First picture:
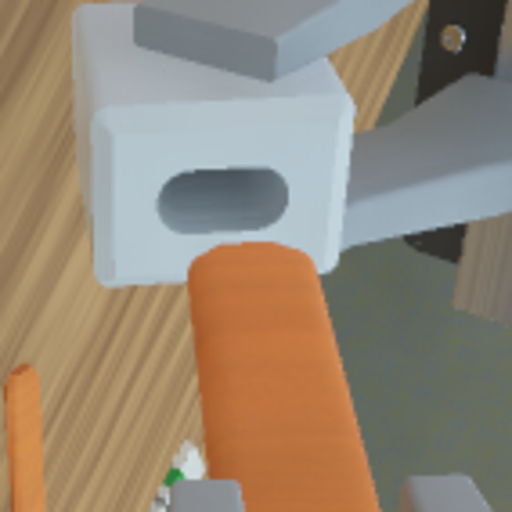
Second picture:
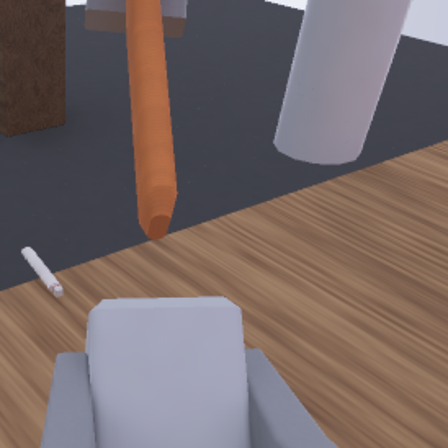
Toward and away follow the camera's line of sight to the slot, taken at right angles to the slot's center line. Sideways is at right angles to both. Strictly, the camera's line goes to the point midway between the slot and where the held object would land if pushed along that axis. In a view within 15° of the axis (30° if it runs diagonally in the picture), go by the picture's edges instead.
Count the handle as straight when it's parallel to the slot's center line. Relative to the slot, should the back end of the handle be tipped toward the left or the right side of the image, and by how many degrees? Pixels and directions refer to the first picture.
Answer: Toward the right side, 4 degrees
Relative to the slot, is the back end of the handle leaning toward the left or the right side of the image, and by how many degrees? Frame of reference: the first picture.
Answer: Toward the left side, 4 degrees
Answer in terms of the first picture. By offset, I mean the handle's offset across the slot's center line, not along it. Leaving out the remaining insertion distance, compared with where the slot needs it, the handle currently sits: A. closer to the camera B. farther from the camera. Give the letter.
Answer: A
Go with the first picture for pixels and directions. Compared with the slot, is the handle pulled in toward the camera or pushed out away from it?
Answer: Pulled in
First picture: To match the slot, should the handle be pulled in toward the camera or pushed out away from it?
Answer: Pushed out
